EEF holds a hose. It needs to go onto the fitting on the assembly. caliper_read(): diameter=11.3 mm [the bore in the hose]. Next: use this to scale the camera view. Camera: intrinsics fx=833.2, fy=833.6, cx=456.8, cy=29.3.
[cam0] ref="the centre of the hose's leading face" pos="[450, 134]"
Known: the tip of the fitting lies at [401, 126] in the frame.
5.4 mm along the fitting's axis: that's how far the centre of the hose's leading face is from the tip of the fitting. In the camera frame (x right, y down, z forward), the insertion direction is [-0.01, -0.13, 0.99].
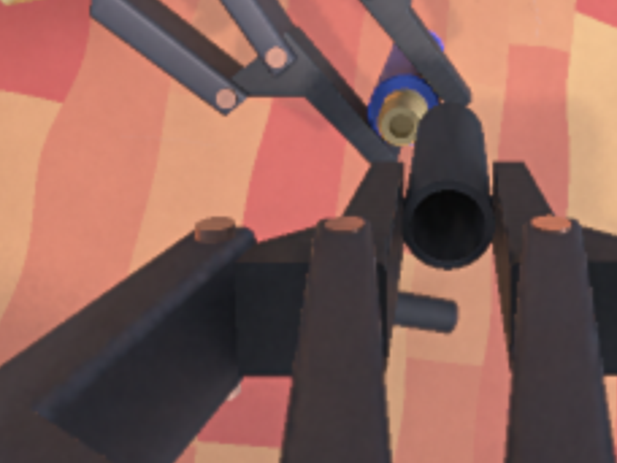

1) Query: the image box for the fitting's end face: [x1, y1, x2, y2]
[381, 107, 420, 145]
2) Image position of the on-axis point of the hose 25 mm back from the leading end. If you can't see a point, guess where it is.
[449, 172]
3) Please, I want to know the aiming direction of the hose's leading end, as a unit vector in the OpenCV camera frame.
[0.00, -0.15, 0.99]
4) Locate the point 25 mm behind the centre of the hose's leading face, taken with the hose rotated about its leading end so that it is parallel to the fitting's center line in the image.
[450, 170]
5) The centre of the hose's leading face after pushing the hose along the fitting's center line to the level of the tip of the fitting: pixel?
[449, 128]
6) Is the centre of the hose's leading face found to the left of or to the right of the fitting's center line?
right
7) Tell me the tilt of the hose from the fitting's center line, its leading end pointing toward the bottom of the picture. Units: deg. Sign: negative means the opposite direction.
-1
